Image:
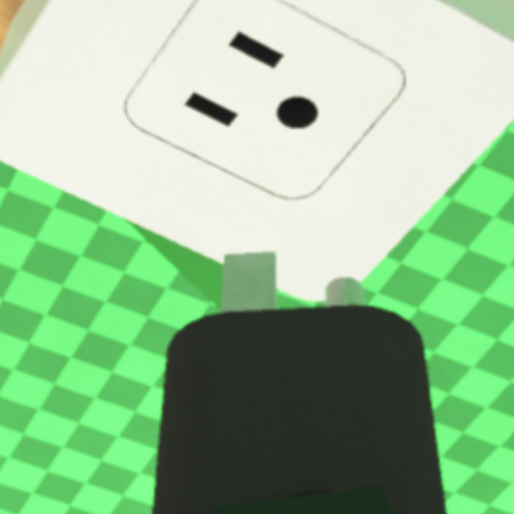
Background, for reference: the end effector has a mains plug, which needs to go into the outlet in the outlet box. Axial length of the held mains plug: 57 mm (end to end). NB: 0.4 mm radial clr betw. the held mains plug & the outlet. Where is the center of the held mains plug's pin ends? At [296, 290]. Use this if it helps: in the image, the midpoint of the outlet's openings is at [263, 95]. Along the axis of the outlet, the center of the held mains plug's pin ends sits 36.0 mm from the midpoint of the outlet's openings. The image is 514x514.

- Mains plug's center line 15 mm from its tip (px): [298, 386]
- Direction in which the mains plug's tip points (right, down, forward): [0.01, -0.54, 0.84]
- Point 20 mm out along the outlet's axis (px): [259, 186]
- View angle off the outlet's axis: 37 degrees
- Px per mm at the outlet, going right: 6.8
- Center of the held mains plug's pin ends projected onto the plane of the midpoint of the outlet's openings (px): [296, 110]
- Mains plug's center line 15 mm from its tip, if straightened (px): [296, 387]
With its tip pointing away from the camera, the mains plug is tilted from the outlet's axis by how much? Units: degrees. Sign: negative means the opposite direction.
+1
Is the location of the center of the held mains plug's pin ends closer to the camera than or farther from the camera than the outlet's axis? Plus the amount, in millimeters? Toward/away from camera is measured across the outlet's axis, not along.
2.7 mm farther
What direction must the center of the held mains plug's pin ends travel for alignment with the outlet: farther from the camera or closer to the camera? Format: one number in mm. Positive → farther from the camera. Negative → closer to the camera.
-2.7
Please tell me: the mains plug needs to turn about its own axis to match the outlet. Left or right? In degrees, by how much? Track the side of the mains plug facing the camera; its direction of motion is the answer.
37 degrees right
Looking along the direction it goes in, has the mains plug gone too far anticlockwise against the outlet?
Yes
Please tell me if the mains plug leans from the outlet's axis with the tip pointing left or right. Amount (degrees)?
1 degree left
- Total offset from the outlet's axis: 5.6 mm
